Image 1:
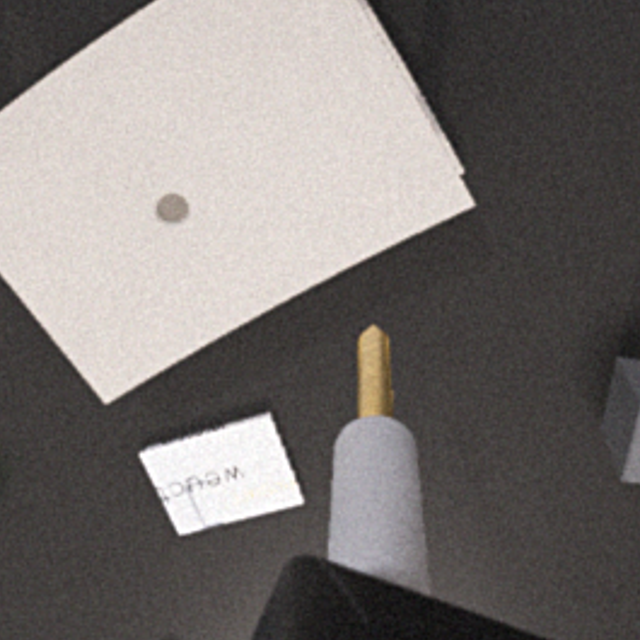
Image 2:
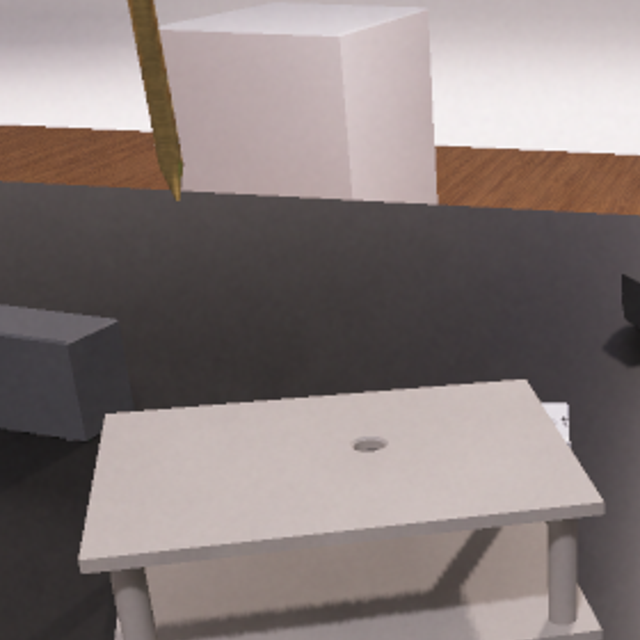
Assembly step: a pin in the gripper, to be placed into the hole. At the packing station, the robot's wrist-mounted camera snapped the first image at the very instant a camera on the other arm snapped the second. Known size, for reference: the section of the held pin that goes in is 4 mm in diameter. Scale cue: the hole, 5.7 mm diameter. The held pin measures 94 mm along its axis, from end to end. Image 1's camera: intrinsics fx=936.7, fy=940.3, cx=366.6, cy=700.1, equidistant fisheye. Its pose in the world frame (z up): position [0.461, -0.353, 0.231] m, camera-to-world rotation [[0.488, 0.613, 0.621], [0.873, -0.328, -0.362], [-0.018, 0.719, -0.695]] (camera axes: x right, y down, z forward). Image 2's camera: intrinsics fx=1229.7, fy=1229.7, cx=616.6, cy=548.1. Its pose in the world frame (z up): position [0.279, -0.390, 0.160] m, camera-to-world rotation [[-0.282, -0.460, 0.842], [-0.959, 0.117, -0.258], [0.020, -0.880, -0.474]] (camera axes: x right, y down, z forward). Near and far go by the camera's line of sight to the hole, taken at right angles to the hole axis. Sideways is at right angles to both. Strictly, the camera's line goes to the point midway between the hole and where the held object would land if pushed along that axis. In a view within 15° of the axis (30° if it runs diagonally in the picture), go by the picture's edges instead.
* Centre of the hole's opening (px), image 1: [172, 208]
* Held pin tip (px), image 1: [373, 327]
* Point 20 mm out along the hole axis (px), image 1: [146, 244]
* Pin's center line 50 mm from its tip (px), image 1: [376, 522]
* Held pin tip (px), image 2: [177, 201]
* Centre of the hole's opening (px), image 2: [368, 443]
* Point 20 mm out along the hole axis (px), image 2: [359, 334]
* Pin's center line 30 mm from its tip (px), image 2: [142, 11]
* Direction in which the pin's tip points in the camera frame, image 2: [0.01, 0.86, 0.50]
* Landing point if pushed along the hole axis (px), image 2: [208, 408]
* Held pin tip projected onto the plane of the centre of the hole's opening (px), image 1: [376, 242]
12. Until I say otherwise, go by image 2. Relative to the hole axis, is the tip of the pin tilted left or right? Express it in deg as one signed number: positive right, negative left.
+2
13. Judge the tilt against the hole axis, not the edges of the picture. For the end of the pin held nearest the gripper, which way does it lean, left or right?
left
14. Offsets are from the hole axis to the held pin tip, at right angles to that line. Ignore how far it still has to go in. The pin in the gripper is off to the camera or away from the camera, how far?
Away from the camera, 23.1 mm.
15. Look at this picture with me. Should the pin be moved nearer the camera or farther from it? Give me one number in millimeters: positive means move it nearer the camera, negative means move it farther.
+23.1 mm
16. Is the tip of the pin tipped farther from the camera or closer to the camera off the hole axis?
Farther
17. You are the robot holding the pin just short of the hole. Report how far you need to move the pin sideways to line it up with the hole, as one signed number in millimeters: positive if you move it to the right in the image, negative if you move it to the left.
+27.2 mm
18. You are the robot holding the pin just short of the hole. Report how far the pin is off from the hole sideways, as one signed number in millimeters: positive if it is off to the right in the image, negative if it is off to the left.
-27.2 mm
